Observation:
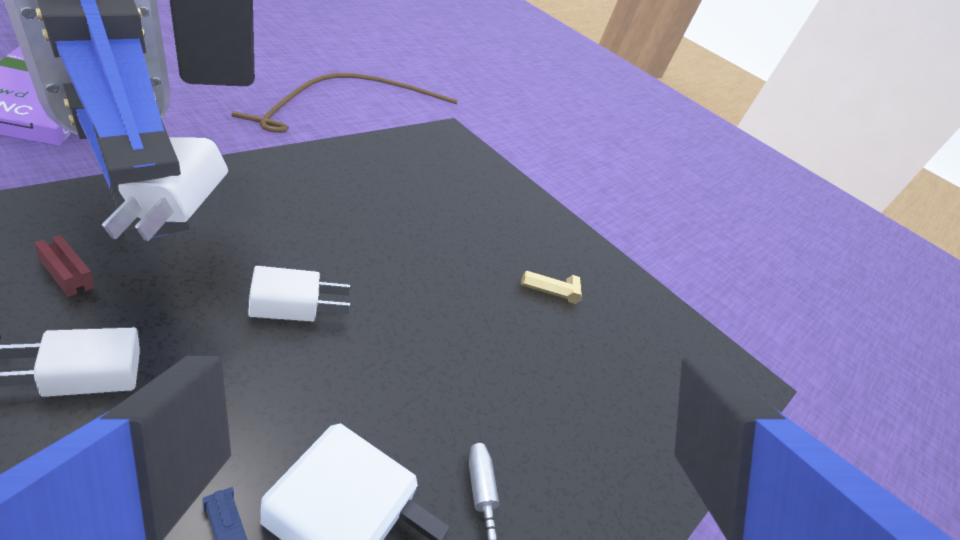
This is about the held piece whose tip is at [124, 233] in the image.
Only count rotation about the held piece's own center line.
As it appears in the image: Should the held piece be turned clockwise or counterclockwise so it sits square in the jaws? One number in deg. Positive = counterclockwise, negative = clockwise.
-22

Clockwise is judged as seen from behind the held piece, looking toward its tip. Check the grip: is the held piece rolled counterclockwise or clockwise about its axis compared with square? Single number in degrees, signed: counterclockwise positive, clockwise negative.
-22

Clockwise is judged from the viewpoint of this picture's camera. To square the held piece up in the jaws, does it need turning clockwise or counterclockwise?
Clockwise
